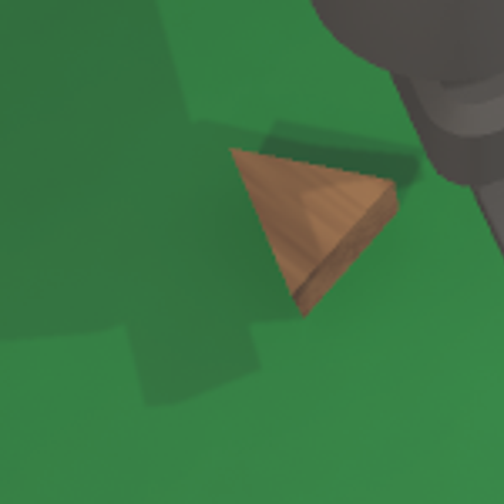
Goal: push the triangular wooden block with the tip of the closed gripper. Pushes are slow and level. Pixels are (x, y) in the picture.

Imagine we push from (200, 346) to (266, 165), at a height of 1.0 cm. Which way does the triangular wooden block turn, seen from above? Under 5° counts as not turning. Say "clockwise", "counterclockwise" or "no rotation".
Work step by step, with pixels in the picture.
In the picture, it goes mostly up.
The center of mass is at (310, 220).
The push's line passes left of the center of mass.
Pushing up, left of the center of mass, turns it clockwise.
Answer: clockwise
